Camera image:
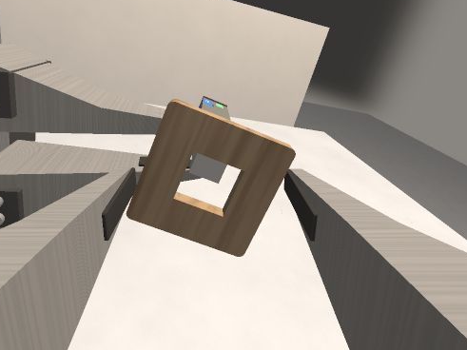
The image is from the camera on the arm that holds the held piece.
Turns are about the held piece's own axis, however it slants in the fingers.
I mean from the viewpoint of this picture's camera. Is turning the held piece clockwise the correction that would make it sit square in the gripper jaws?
no
